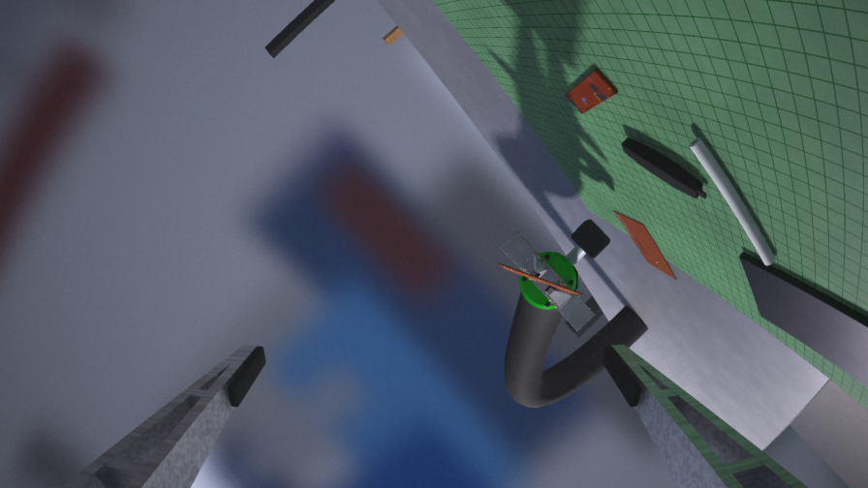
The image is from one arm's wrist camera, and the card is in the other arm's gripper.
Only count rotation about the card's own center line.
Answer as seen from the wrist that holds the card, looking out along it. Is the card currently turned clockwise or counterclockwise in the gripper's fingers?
Clockwise
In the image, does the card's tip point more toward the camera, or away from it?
Toward
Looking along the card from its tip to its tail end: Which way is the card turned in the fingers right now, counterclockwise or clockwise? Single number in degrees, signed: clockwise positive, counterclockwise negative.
-27
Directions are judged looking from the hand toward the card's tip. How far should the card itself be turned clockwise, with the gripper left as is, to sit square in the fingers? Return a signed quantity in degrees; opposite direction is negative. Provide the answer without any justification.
-27
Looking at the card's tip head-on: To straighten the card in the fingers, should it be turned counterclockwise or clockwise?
Clockwise
